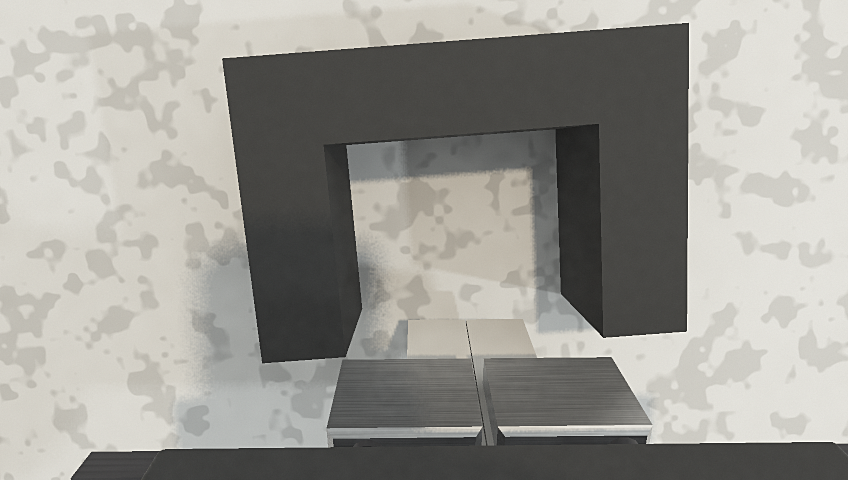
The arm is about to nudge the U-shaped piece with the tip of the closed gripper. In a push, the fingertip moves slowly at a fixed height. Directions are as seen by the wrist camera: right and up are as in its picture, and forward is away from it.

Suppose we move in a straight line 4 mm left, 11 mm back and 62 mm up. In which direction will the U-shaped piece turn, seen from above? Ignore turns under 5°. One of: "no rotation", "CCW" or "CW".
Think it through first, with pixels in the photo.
The push goes from (464, 341) to (446, 47).
In the photo, it goes mostly up.
The center of mass is at (457, 164).
The push's line passes through the center of mass.
Pushing up, through the center of mass, slides it with almost no turn.
Answer: no rotation

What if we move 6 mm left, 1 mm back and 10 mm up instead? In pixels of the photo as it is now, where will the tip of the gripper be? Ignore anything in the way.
(438, 299)
